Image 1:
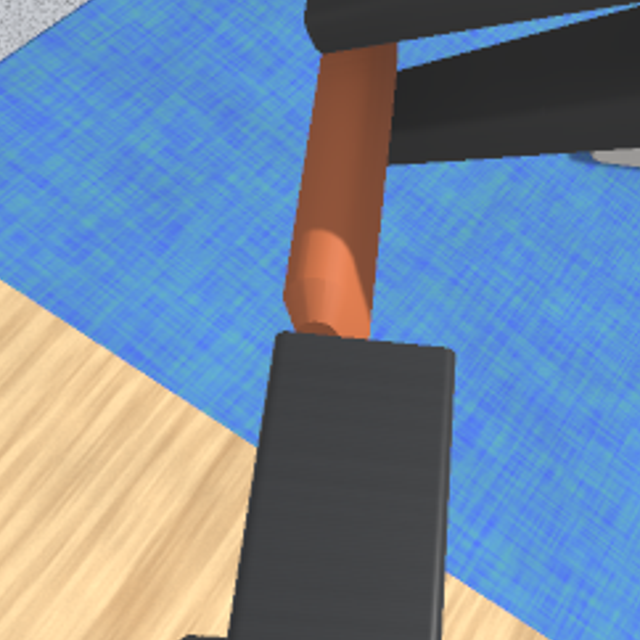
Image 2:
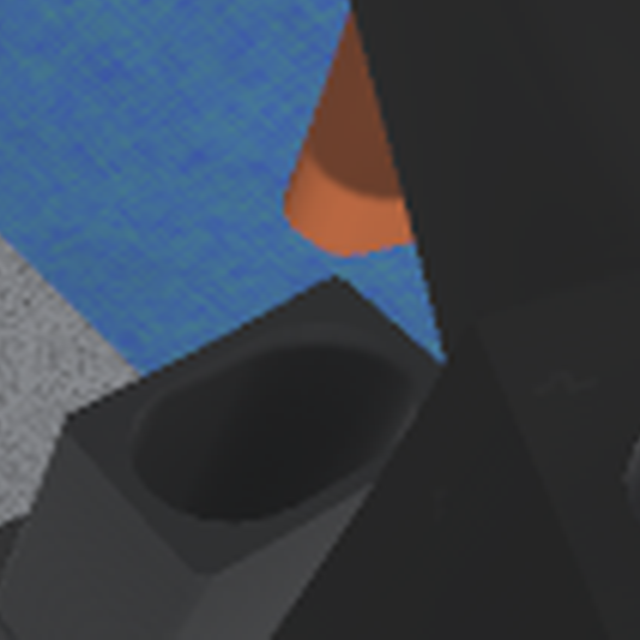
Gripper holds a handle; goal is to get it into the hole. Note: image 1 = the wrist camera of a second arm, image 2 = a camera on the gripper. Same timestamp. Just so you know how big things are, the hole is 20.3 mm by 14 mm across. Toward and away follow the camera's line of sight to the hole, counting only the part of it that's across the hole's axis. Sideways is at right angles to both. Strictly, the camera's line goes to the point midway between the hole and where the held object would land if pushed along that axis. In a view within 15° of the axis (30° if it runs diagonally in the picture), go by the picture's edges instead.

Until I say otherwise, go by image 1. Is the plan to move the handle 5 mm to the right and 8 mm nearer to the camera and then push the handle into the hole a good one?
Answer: Not yet. Roll the handle 23.4° anticlockwise, as seen from its rear end. Then make that move, and slide it straight in.
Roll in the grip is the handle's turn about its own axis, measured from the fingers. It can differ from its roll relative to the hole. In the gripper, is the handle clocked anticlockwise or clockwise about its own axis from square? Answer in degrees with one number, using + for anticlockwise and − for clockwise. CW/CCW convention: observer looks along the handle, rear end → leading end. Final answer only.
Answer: 0.0
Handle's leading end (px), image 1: (323, 345)
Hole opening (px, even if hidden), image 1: (359, 410)
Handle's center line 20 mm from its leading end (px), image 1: (339, 215)
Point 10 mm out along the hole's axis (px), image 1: (367, 333)
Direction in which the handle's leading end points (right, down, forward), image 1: [-0.04, 0.78, -0.63]
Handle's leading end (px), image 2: (374, 225)
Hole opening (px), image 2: (276, 419)
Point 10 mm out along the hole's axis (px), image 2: (310, 352)
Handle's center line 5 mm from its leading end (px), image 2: (391, 184)
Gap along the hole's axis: 14 mm
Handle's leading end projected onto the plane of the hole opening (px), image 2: (327, 326)
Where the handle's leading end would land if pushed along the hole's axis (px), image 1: (309, 449)
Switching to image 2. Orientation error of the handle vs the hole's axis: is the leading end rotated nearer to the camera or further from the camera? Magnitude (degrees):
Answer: 0.0°
